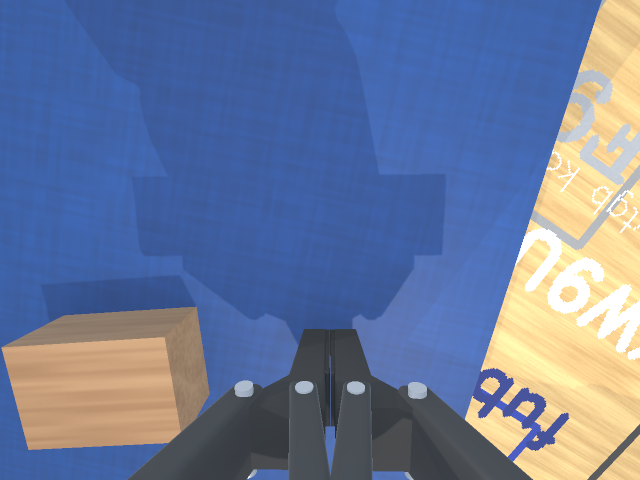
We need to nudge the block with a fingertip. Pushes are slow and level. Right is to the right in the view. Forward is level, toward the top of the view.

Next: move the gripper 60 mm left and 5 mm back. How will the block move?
It slides along with almost no turn.
